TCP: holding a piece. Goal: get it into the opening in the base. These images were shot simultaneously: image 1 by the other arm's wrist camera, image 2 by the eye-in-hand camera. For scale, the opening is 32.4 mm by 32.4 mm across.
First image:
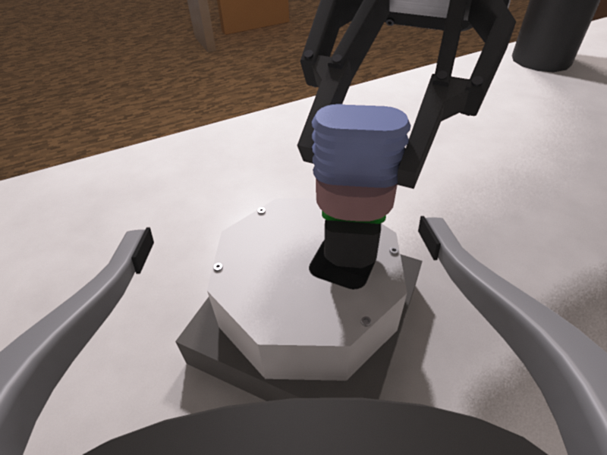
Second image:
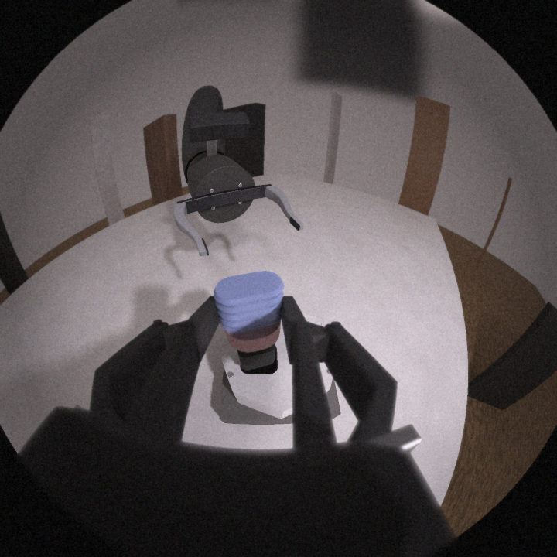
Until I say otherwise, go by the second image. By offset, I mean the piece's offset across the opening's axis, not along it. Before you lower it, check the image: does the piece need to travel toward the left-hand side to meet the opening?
No
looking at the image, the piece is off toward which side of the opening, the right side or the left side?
the left side
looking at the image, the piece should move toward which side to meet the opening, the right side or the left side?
the right side
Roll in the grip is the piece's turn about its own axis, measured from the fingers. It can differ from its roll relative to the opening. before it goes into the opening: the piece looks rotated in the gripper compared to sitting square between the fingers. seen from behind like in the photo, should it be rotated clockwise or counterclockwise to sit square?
clockwise
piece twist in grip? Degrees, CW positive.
-17.0°
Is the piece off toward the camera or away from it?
toward
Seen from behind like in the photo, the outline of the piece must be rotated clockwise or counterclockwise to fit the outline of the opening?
clockwise
